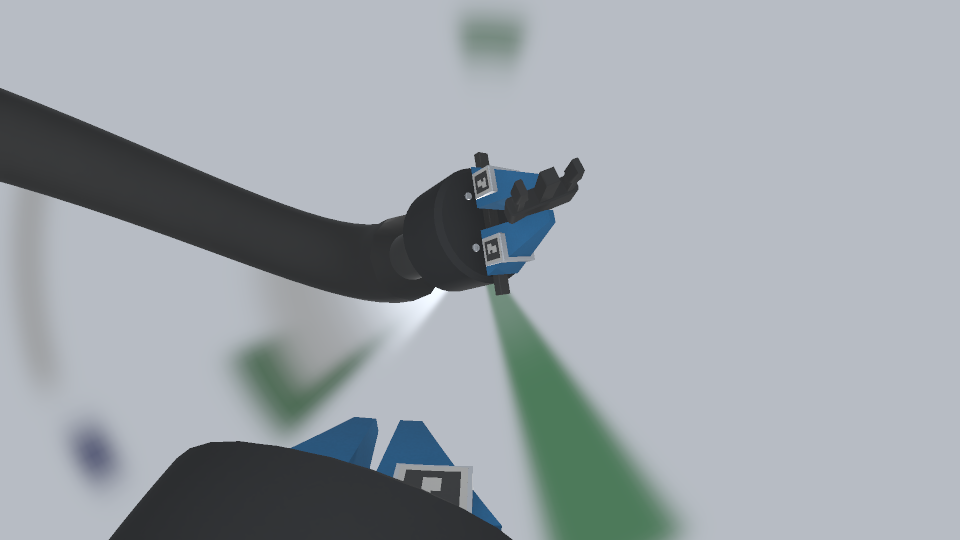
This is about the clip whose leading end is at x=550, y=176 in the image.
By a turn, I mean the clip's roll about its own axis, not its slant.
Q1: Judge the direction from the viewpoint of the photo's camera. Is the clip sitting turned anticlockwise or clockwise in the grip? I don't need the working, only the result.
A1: Anticlockwise

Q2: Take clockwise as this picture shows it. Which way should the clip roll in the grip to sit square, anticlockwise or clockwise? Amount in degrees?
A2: 14° clockwise

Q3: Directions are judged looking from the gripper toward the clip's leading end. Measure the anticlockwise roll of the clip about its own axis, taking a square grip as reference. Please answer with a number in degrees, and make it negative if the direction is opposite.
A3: -14
